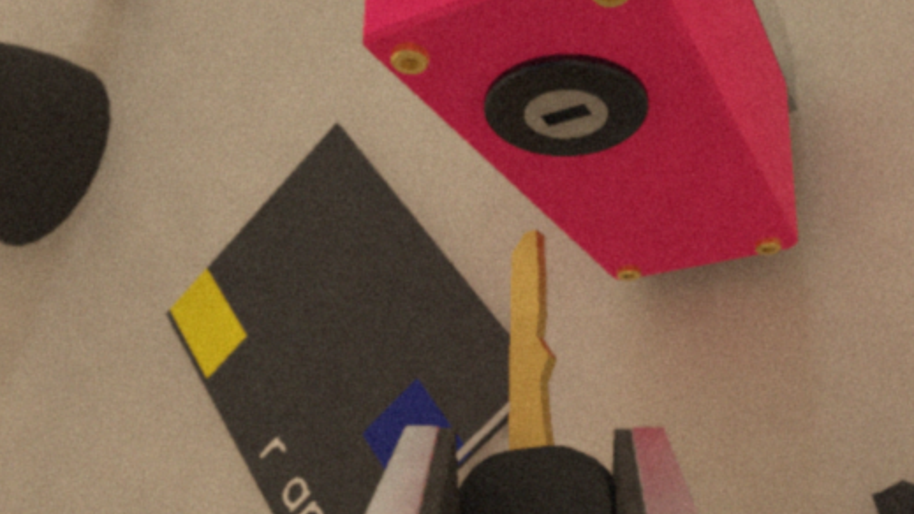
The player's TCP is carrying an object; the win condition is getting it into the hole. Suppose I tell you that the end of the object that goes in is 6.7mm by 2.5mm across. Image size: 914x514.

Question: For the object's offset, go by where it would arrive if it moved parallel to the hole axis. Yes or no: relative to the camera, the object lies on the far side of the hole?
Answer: Yes
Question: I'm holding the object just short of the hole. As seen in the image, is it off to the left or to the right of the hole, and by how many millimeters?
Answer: To the left, 4.7 mm
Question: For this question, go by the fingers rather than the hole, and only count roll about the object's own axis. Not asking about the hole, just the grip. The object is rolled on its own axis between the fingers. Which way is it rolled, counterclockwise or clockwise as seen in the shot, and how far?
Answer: Counterclockwise, 31°
